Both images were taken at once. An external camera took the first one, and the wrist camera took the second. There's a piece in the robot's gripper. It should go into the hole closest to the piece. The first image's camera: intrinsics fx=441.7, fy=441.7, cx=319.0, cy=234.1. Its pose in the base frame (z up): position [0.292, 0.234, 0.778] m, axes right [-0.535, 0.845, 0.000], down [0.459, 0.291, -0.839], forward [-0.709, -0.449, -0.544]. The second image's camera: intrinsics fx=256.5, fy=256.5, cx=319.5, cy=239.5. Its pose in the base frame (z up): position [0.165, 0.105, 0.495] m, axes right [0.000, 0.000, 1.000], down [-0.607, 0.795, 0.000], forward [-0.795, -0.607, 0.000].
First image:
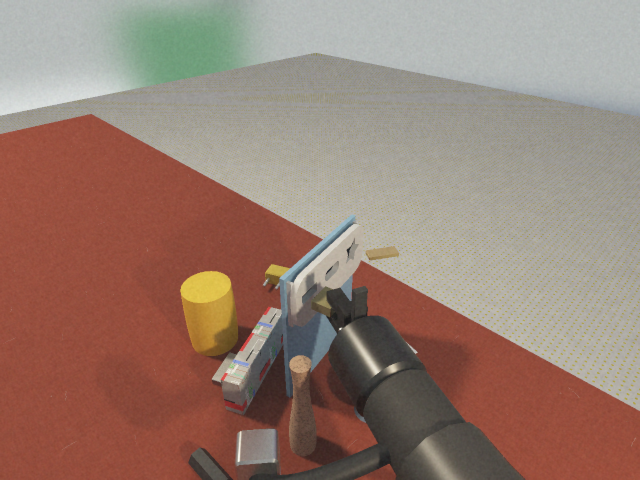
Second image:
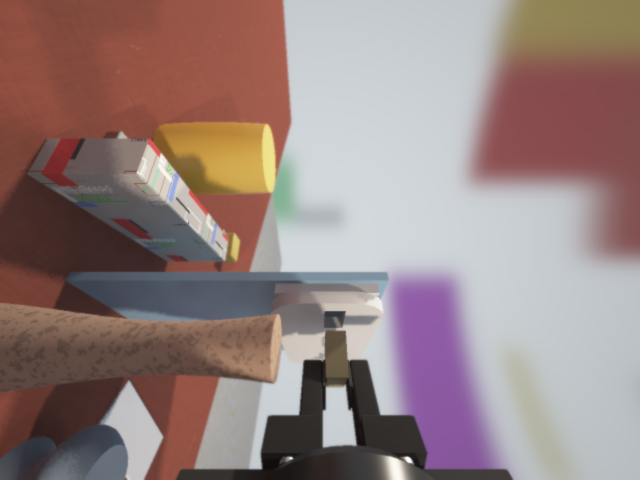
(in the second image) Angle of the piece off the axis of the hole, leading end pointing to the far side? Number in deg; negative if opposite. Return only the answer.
0.0
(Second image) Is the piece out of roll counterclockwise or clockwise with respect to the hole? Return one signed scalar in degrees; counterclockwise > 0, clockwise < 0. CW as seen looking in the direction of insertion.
0.0
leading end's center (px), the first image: (318, 297)
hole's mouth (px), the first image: (309, 293)
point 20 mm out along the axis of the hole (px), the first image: (327, 301)
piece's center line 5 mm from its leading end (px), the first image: (322, 299)
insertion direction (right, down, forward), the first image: [-0.84, -0.29, 0.45]
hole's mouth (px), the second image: (334, 320)
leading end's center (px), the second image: (334, 337)
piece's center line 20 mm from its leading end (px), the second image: (335, 380)
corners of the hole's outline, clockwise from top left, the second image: (324, 311), (345, 311), (342, 328), (323, 328)
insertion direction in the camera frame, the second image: [0.00, -0.79, 0.61]
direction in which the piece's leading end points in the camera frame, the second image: [0.00, -0.79, 0.61]
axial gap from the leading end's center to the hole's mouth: 9 mm
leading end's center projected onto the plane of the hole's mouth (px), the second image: (333, 320)
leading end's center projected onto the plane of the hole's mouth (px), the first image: (309, 293)
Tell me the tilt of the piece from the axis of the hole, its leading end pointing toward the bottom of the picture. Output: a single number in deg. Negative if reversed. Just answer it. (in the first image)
0.0
